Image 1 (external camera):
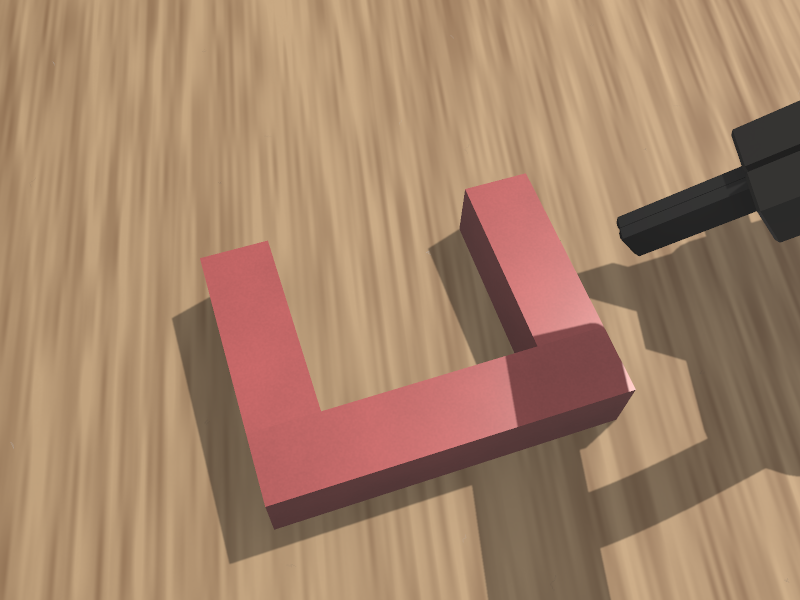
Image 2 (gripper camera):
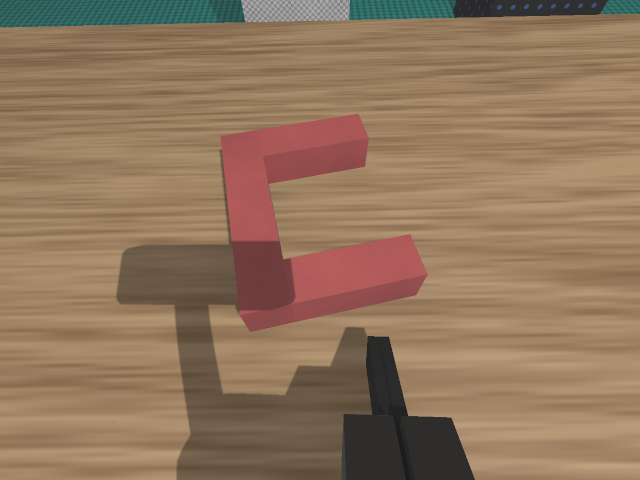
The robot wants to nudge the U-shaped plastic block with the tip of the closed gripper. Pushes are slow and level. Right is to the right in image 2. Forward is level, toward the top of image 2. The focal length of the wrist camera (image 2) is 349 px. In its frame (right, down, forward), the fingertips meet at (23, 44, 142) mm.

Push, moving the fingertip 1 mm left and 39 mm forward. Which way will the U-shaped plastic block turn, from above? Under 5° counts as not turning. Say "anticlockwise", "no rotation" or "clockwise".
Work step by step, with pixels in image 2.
The push goes from (376, 348) to (368, 264).
In image 2, it goes mostly up.
The center of mass is at (294, 212). Projected to the push's height, it's at (294, 207).
The push's line passes right of the center of mass.
Pushing up, right of the center of mass, turns it counterclockwise.
Answer: anticlockwise

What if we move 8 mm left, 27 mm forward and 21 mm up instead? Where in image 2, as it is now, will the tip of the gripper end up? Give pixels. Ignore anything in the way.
(357, 266)

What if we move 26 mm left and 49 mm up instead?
(307, 305)
